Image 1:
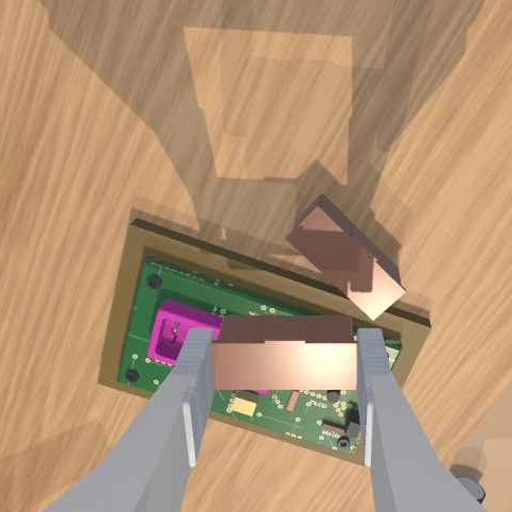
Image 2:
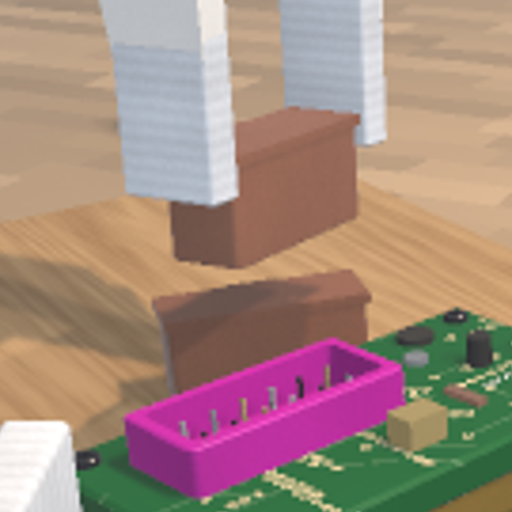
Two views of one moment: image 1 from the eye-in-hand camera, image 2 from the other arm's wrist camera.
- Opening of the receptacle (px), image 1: [214, 353]
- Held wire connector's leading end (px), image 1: [287, 336]
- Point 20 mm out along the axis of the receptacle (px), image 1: [201, 384]
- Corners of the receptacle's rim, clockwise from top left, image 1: [163, 317], [275, 353], [262, 388], [154, 353]
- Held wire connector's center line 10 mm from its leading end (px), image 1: [286, 351]
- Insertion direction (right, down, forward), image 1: [0.04, -0.46, 0.88]
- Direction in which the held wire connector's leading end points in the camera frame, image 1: [-0.02, -0.46, 0.89]
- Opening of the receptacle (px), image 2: [266, 389]
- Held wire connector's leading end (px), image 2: [270, 237]
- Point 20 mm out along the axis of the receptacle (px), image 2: [254, 276]
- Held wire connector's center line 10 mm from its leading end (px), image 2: [266, 182]
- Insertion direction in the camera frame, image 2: [0.02, 0.89, 0.45]
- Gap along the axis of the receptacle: 15.7 mm
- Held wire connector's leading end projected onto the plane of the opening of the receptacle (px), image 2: [278, 318]
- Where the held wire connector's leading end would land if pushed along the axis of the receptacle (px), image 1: [292, 314]

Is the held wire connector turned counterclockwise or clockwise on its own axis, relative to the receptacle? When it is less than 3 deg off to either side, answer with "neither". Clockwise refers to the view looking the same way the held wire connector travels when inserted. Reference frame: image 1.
Counterclockwise

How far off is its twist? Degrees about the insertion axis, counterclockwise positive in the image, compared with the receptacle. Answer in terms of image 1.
+19

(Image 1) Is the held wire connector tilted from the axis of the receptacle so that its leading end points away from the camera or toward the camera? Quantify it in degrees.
1 deg away

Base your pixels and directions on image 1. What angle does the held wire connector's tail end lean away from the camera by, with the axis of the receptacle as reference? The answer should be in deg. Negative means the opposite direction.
-1

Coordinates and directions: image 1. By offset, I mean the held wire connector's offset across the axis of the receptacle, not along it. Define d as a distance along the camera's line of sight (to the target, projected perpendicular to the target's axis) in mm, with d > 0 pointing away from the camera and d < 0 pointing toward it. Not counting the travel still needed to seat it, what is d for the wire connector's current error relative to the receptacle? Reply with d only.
-23.9

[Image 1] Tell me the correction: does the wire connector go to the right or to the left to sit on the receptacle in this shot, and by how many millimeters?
To the left, 20.8 millimeters

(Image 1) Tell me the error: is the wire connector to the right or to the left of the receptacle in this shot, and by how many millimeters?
To the right, 20.8 millimeters

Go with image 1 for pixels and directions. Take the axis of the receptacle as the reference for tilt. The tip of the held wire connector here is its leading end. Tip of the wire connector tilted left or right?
Left

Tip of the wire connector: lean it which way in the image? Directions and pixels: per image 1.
Right
